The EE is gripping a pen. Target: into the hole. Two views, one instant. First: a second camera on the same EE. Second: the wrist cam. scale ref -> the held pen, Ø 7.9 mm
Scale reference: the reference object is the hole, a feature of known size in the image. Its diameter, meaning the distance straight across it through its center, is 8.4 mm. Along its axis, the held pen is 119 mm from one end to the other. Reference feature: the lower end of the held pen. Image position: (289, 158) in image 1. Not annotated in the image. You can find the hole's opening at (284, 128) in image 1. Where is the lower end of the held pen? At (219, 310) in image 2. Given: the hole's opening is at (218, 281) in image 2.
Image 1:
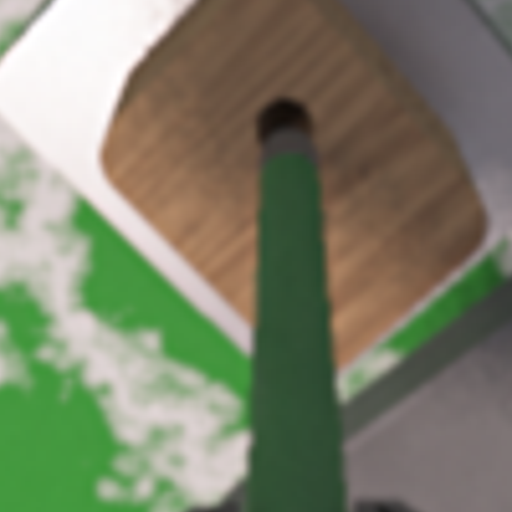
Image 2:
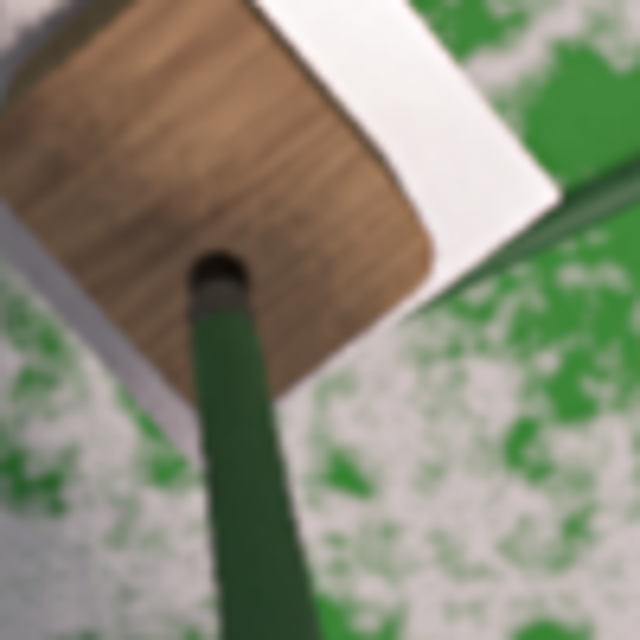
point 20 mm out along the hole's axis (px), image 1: (287, 168)
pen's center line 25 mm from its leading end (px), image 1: (290, 216)
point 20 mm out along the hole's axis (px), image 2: (225, 334)
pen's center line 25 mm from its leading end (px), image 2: (231, 386)
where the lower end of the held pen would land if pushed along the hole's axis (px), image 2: (215, 276)
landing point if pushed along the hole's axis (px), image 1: (287, 132)
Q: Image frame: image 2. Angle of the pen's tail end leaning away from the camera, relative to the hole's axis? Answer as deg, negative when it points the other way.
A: 0.2
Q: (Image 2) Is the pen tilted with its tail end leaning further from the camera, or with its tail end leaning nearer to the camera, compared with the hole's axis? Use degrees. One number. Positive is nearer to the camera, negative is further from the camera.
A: -0.2
